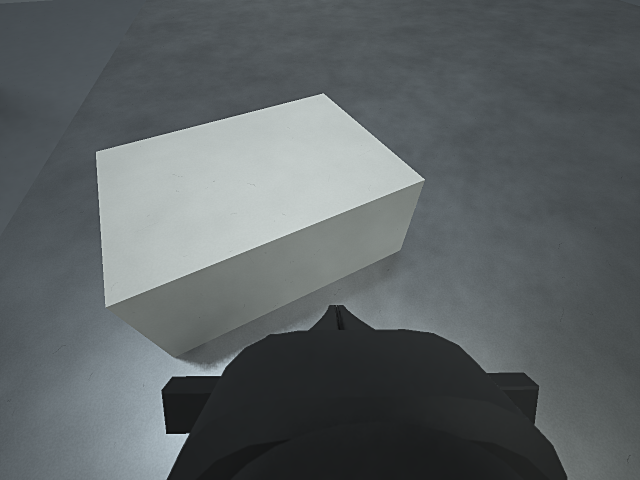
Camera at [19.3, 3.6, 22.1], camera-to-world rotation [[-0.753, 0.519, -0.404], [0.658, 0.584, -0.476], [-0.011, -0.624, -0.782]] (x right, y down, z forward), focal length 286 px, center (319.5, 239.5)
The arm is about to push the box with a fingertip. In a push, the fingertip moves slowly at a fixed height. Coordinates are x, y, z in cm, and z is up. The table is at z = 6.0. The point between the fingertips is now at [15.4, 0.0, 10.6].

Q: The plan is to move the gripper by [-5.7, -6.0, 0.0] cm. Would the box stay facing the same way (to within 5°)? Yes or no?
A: No

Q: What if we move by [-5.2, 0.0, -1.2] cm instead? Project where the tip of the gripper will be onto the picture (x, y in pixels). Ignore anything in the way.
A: [406, 259]

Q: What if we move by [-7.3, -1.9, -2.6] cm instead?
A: [398, 235]

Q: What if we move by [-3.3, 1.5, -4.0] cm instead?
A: [394, 324]

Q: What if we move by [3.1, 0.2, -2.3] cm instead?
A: [286, 379]

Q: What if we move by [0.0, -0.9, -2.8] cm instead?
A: [322, 321]

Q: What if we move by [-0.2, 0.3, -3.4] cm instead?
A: [341, 339]

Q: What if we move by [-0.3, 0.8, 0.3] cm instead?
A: [354, 315]
